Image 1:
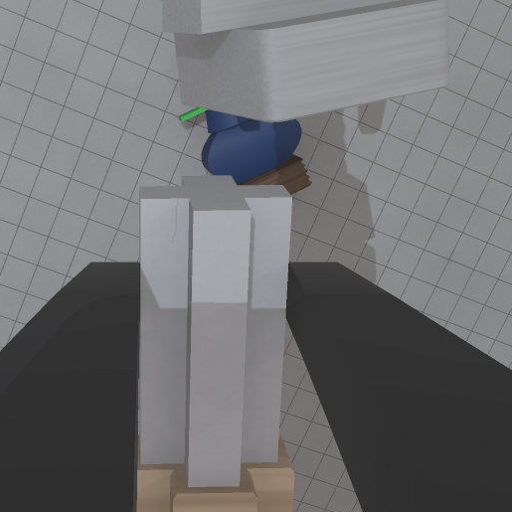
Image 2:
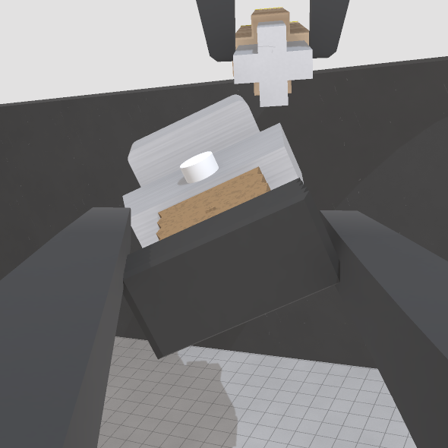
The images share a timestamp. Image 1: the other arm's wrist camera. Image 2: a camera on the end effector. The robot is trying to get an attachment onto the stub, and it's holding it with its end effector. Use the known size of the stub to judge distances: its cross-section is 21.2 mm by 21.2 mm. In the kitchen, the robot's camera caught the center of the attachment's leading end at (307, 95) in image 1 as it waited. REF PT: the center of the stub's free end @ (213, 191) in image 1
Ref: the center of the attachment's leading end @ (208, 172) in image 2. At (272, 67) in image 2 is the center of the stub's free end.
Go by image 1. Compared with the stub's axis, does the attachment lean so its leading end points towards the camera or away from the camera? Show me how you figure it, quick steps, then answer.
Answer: If it were straight, the attachment would be seen about 83° from end-on
It's seen about 81° from end-on
Its tail end leans 83 - 81 = 2° towards the camera, so its leading end points away from the camera
Final answer: away

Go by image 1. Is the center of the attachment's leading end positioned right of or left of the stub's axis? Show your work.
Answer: Leading end at (307, 95), stub at (213, 191)
Gap along the axis ≈ 10.0 mm
Pushed straight on, it lands at (304, 154)
Its miss has a component of 87.9 px right
Scale that way ≈ 6.45 px/mm
Offset = 87.9 / 6.45 = 13.6 mm
Final answer: right

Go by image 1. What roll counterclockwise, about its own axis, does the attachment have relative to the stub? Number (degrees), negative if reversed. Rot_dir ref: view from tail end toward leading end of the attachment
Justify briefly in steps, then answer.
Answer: Across its leading end, its midline runs from (219, 112) to (389, 78)
Matched to the stub, that would run from (209, 108) to (406, 81)
So it's rolled about 21° counterclockwise
Final answer: +21

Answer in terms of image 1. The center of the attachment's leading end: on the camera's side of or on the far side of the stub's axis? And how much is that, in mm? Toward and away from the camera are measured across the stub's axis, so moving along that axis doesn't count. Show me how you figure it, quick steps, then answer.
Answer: Leading end at (307, 95), stub at (213, 191)
Gap along the axis ≈ 10.0 mm
Pushed straight on, it lands at (304, 154)
Its miss has a component of 38.9 px away from the camera
Scale that way ≈ 1.35 px/mm
Offset = 38.9 / 1.35 = 28.8 mm
Final answer: 28.8 mm to the far side

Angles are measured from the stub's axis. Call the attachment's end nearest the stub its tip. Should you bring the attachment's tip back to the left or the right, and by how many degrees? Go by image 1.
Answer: The left, 7°

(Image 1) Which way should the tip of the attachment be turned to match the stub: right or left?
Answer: Left

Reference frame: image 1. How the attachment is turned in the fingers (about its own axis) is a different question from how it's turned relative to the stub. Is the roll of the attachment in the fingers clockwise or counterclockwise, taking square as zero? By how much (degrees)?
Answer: 26 degrees counterclockwise
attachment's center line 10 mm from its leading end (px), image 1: (304, 33)
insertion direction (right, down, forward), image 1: [0.01, 0.94, 0.34]
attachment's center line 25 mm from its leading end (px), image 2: (213, 196)
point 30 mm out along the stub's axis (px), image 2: (274, 79)
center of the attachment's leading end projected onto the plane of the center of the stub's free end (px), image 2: (211, 164)
